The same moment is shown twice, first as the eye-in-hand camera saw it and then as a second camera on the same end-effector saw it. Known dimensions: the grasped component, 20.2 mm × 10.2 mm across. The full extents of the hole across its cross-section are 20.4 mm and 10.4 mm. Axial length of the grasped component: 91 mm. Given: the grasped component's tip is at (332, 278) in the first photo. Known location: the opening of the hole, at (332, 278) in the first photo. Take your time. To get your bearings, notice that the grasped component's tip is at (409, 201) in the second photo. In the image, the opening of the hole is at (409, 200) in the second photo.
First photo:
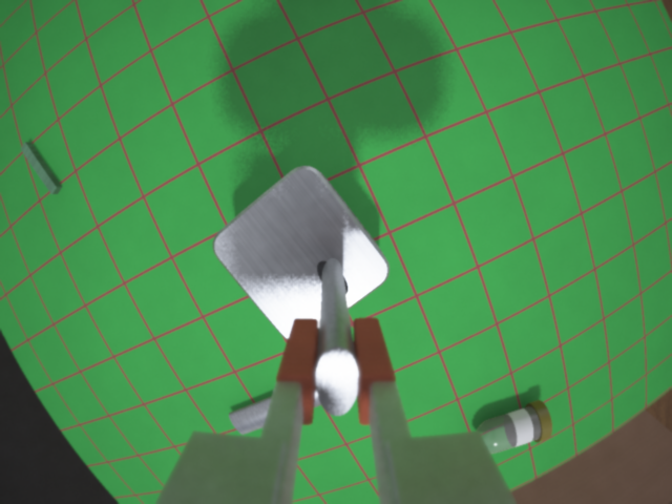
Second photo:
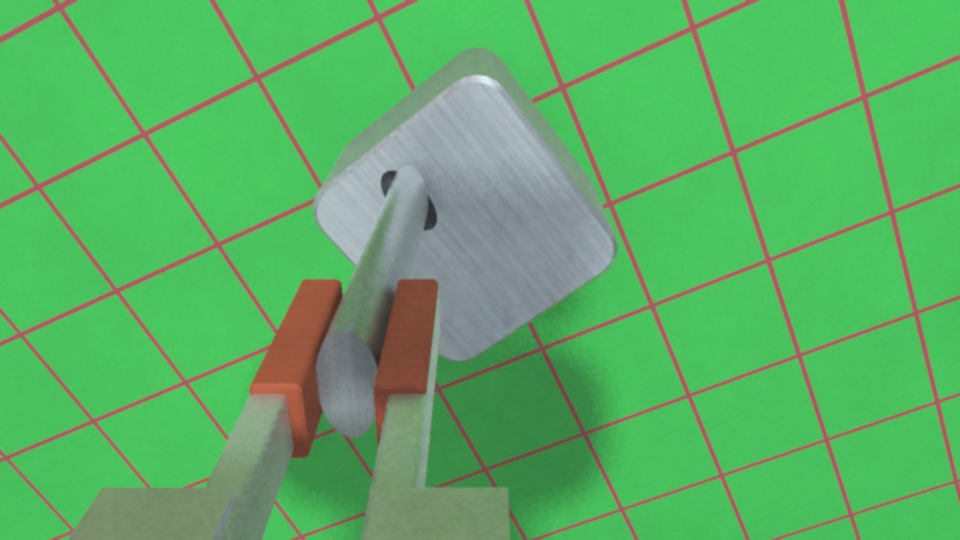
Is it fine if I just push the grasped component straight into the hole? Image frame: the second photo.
No. Turn the grasped component 37.9° anticlockwise, as seen from its back end. Then slide it straight in.
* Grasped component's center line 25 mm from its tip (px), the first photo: (333, 296)
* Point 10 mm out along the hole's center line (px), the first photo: (332, 284)
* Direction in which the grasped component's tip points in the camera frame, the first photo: [-0.02, -0.21, 0.98]
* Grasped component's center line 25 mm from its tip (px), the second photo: (398, 234)
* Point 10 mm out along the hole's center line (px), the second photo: (405, 214)
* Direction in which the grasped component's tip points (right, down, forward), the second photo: [0.02, -0.41, 0.91]
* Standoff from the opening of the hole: 0.4 mm
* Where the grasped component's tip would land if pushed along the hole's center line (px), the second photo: (409, 201)
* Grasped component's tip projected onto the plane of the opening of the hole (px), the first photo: (332, 278)
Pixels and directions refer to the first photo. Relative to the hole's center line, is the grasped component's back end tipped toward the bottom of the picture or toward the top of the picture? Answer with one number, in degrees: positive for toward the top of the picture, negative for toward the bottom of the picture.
-1.3
